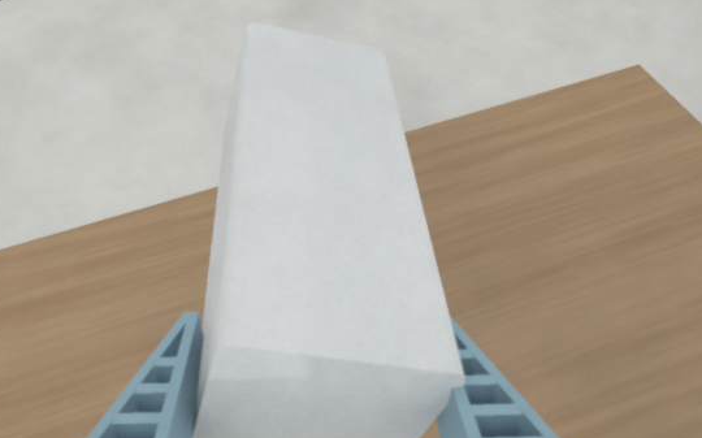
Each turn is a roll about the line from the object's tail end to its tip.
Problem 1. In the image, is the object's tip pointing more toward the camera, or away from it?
away
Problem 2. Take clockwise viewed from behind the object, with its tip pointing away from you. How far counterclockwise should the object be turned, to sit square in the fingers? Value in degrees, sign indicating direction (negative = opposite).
+15.9
